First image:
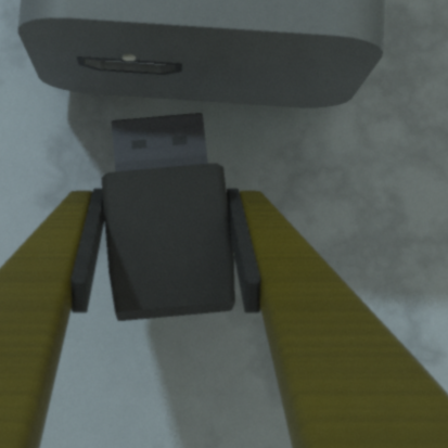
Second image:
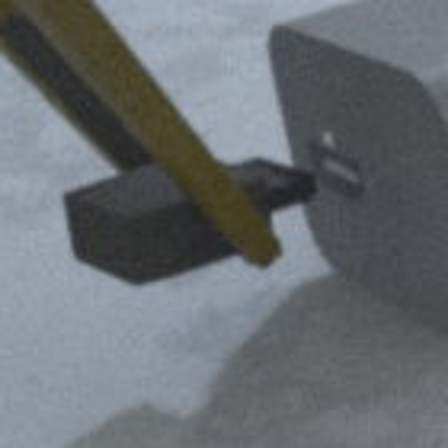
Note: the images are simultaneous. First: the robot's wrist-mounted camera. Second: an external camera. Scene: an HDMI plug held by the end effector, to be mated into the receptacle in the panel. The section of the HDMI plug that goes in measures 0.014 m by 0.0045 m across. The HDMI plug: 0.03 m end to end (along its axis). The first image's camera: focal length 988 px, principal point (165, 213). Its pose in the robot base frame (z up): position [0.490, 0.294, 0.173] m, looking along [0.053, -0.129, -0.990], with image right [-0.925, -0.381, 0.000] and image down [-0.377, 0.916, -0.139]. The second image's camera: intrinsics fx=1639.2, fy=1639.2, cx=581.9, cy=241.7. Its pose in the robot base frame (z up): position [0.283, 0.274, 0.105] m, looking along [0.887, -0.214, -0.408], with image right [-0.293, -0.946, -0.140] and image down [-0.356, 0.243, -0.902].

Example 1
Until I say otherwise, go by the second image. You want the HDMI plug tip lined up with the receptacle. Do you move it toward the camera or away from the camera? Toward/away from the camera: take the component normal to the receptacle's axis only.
away
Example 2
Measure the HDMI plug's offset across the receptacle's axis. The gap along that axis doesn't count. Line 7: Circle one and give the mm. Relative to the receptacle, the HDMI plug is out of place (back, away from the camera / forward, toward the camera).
Forward, toward the camera, 5.9 mm
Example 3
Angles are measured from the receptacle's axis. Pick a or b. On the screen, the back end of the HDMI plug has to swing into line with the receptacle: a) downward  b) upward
a
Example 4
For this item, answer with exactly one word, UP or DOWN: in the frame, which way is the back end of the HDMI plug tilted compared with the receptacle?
UP
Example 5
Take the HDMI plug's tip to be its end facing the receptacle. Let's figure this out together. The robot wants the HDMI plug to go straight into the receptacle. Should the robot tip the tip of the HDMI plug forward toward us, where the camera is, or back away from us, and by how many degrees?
Forward toward us, 11 degrees.
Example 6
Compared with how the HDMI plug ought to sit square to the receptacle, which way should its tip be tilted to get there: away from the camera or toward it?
Toward it
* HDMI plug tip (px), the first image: (157, 120)
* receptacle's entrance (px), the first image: (130, 66)
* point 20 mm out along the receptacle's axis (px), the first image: (120, 189)
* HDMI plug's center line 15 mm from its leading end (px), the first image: (165, 214)
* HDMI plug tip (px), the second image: (289, 179)
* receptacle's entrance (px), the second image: (336, 172)
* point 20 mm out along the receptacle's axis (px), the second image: (212, 218)
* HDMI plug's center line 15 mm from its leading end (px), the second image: (198, 208)
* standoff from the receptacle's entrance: 0.94 cm
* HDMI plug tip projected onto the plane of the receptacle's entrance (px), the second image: (347, 158)
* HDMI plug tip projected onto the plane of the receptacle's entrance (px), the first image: (161, 61)
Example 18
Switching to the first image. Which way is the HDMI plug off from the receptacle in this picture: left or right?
right
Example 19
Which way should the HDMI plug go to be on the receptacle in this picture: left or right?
left
